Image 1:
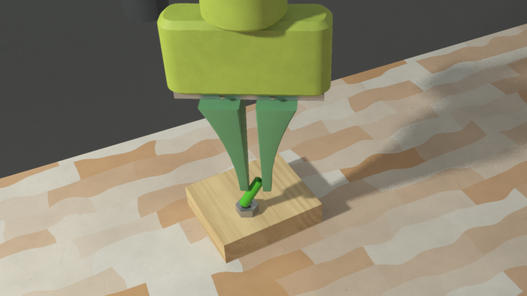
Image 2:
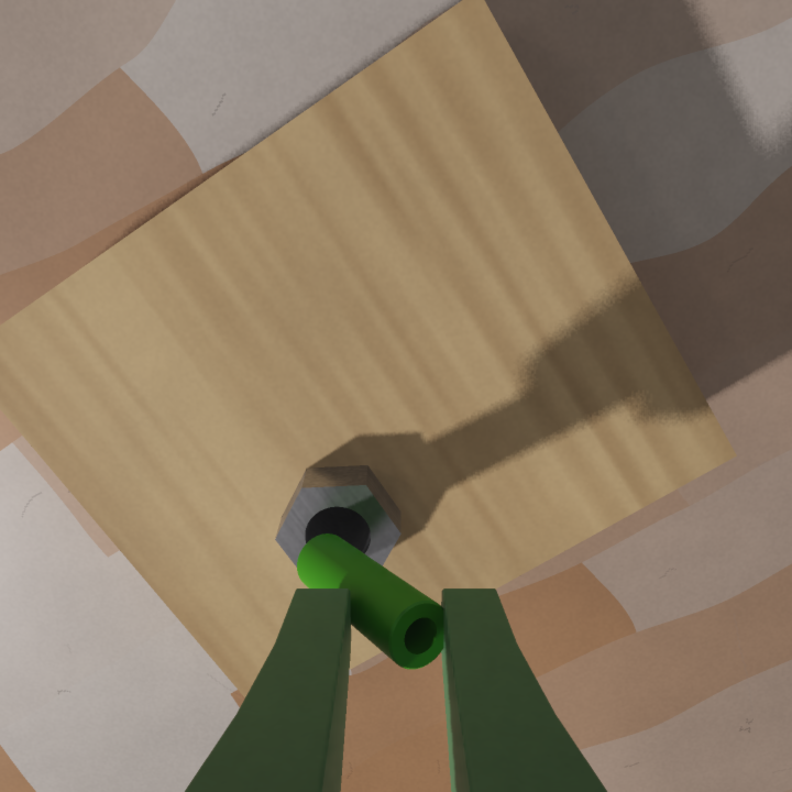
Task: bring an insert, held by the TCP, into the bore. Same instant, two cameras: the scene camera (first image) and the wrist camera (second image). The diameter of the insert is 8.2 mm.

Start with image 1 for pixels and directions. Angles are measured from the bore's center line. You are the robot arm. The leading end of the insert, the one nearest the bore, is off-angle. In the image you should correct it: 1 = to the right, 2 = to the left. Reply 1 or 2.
1
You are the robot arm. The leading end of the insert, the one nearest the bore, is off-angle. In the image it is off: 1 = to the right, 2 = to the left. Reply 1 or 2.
2
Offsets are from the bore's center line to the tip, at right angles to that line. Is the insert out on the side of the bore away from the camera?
No
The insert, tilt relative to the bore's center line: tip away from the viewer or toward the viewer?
toward
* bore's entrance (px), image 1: [246, 204]
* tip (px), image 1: [244, 203]
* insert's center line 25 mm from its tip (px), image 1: [258, 181]
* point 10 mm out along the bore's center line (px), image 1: [246, 195]
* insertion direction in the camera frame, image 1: [0.04, 0.76, 0.65]
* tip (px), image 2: [323, 561]
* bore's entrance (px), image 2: [337, 536]
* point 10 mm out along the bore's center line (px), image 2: [332, 572]
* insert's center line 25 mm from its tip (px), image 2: [414, 631]
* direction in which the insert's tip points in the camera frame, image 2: [-0.50, -0.14, 0.85]
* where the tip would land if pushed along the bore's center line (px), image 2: [325, 550]
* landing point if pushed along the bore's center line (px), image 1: [244, 206]
